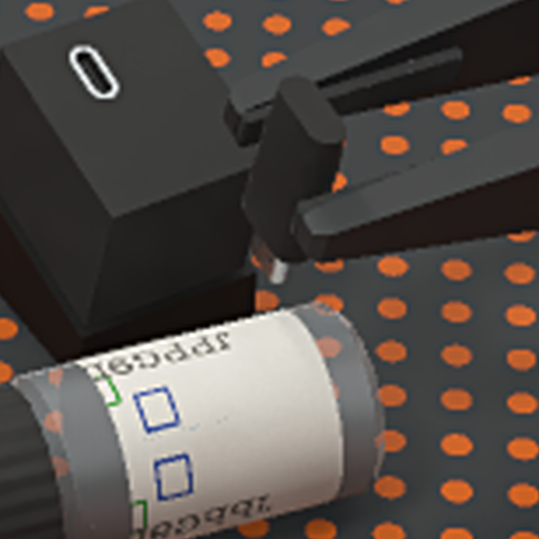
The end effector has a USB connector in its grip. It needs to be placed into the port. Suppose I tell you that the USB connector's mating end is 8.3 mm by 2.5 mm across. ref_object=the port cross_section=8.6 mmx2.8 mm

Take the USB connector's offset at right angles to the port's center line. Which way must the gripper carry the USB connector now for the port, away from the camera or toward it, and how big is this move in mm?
Away from the camera, 27.1 mm.
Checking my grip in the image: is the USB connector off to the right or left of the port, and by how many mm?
Right, 32.1 mm
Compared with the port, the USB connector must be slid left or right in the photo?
Left
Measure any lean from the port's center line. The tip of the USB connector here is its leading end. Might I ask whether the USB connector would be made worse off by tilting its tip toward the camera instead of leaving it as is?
Yes
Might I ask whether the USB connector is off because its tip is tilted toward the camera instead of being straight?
Yes
